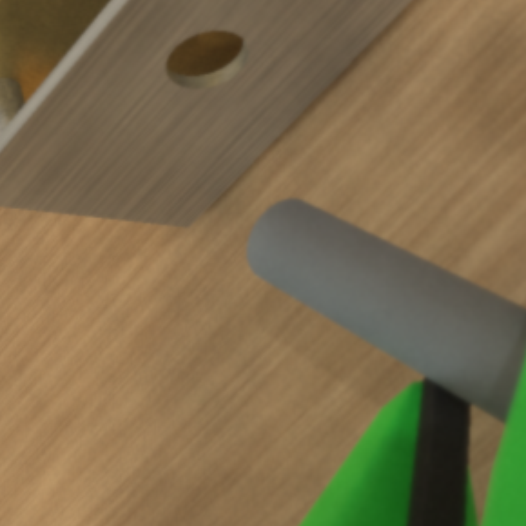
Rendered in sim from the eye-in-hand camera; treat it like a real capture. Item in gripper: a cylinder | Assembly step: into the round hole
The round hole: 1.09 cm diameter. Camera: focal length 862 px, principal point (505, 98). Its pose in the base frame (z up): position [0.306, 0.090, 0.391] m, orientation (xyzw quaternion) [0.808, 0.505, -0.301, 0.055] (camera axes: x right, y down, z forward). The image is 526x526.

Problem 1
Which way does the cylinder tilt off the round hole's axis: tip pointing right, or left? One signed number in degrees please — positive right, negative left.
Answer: -25

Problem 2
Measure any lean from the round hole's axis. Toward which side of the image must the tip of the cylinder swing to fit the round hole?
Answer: Right

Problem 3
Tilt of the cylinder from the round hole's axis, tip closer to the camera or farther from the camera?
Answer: Farther

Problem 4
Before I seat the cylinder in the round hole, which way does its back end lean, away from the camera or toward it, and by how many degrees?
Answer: Toward the camera, by 24 degrees.

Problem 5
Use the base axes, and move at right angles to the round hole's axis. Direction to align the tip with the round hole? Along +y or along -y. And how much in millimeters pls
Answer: 2 mm +y

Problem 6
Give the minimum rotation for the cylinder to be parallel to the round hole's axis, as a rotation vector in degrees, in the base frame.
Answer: [0, 1, -34]

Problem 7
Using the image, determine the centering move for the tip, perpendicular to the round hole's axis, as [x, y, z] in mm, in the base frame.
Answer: [-0.3, 1.5, 2.1]

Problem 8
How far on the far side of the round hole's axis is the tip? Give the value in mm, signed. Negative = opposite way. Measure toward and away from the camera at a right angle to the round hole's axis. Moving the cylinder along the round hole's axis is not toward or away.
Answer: 3

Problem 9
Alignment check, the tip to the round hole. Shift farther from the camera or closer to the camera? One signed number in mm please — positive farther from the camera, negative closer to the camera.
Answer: -3

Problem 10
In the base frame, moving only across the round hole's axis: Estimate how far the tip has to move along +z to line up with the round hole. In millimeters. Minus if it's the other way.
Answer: 2

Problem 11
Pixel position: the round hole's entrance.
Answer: (208, 60)

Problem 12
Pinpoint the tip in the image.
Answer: (283, 239)

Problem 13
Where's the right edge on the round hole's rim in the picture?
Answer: (248, 46)

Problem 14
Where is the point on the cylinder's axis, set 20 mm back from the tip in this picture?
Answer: (401, 302)

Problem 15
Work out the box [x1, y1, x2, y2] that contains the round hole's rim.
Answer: [165, 30, 248, 88]

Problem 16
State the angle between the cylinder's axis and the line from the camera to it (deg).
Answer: 44

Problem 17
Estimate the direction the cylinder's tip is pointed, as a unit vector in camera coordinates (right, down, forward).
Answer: [-0.77, -0.24, 0.59]

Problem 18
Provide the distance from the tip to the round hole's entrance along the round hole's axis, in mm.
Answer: 28

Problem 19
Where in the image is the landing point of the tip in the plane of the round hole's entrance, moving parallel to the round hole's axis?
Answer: (214, 71)

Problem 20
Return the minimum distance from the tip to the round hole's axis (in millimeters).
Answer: 3
